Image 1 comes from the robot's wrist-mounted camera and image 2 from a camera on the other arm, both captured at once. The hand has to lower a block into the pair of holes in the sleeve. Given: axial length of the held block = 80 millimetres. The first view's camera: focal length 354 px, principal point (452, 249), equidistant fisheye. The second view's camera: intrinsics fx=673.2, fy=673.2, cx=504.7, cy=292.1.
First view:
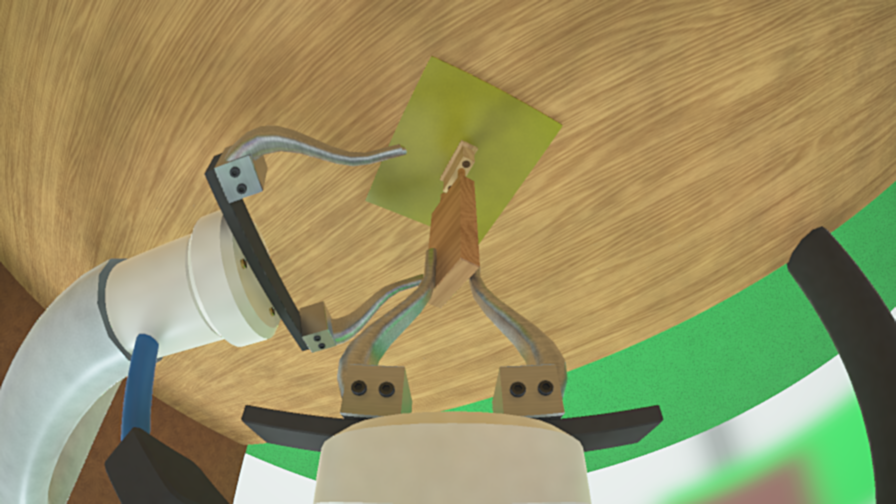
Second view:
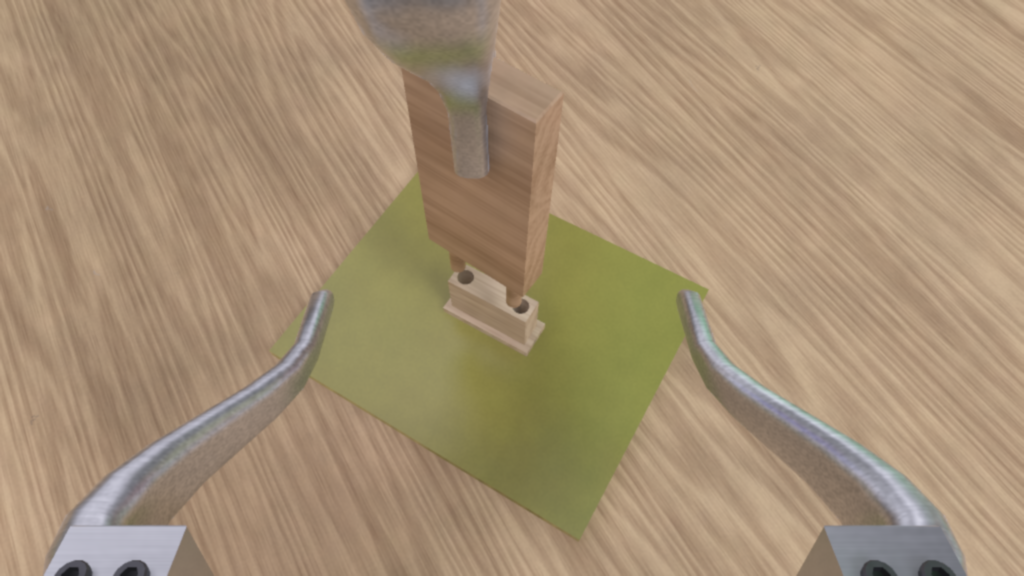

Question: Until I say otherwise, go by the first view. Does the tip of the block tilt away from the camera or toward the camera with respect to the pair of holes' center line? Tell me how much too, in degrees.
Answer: 1.0 deg toward

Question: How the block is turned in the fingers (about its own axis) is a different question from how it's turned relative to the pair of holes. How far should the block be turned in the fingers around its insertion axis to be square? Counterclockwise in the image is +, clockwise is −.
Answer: 31.0°

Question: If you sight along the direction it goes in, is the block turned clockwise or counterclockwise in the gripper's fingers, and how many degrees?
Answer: Clockwise, 31.0 degrees

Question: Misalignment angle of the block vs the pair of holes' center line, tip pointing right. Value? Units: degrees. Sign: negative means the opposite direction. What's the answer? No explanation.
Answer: 0.6

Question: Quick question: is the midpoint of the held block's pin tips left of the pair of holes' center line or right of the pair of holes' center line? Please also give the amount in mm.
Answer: 4 mm left

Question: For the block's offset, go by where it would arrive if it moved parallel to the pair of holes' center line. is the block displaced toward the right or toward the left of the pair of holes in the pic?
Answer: toward the left
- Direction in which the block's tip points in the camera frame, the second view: [-0.01, 0.47, 0.88]
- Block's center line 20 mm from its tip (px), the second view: (484, 246)
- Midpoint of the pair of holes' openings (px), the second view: (492, 291)
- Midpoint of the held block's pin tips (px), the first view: (452, 183)
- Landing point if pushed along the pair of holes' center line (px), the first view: (452, 174)
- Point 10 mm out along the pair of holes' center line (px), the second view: (492, 274)
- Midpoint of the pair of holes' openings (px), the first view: (458, 176)
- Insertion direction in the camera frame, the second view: [0.00, 0.48, 0.88]

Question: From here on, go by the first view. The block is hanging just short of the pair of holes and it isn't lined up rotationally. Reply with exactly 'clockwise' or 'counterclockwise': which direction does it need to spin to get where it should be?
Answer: counterclockwise
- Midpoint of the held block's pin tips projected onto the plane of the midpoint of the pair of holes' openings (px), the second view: (486, 301)

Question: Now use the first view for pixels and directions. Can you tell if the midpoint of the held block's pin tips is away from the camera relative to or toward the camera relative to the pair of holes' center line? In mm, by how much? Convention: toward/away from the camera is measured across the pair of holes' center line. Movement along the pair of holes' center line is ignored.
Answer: 2 mm toward
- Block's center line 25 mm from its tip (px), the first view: (452, 207)
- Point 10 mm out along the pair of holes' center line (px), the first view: (458, 185)
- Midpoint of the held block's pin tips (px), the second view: (485, 284)

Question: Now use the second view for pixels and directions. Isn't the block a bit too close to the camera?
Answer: Yes

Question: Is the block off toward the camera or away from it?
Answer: toward
